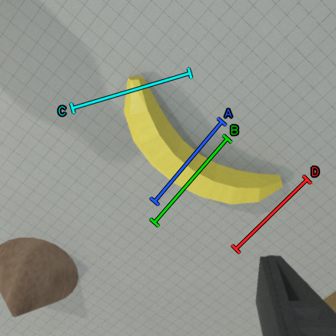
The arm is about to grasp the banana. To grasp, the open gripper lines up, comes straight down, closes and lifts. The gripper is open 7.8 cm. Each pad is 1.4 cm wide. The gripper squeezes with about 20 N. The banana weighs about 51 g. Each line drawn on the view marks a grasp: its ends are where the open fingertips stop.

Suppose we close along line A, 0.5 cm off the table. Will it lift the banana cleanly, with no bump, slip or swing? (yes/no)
yes
